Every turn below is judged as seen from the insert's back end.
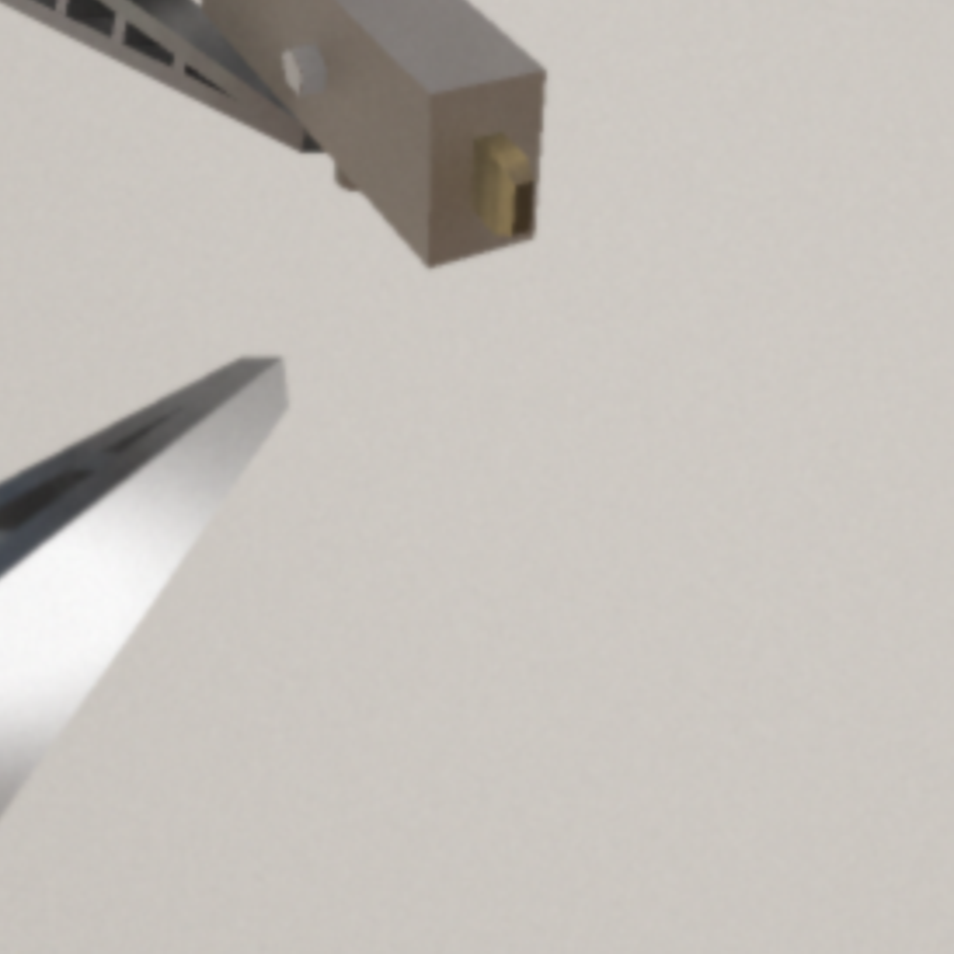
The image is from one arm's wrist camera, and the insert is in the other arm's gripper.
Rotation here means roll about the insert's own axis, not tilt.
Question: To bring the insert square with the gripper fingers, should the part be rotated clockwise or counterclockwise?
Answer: counterclockwise
